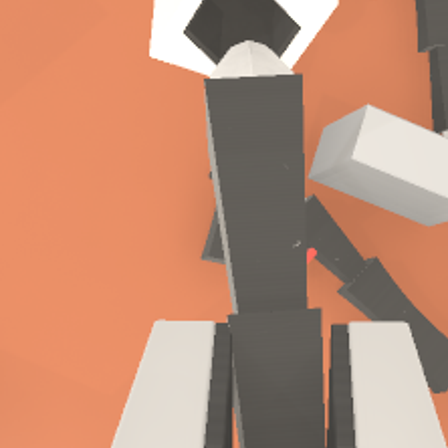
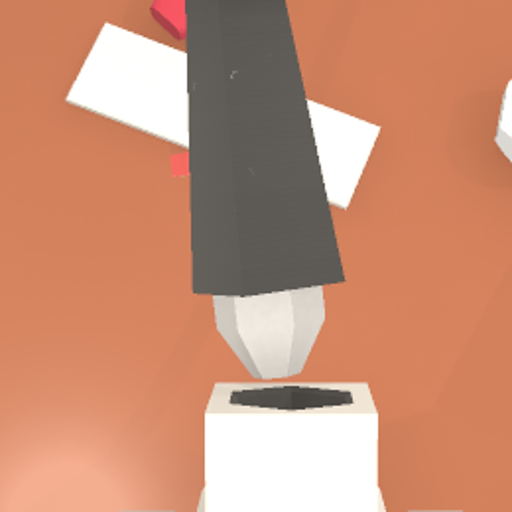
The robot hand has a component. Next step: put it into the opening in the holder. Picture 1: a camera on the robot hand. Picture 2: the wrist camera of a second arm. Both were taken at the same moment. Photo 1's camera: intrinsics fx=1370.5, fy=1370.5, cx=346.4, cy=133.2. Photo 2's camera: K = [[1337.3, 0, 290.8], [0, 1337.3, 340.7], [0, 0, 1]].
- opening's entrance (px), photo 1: (241, 30)
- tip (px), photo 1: (248, 53)
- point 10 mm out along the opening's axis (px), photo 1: (239, 97)
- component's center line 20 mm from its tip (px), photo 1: (261, 202)
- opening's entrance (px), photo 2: (291, 397)
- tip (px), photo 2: (276, 375)
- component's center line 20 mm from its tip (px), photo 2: (252, 165)
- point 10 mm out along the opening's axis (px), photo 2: (291, 292)
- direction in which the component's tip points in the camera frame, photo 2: [0.11, 0.99, 0.11]
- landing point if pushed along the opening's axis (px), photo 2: (276, 395)
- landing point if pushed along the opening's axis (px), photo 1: (249, 40)
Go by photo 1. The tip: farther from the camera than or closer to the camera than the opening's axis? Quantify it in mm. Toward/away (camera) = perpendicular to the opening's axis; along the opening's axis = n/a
1.5 mm farther
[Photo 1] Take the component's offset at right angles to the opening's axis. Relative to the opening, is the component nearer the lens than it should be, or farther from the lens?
Farther
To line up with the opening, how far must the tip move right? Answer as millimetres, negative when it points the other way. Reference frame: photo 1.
-0.8
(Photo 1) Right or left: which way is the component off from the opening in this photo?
It's off to the right.
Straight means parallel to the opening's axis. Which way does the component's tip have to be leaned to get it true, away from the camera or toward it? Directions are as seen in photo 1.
Away
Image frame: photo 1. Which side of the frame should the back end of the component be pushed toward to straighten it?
Left
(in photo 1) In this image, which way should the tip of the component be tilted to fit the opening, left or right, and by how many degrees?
Right, 6 degrees
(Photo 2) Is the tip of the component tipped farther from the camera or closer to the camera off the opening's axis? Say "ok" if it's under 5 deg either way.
ok
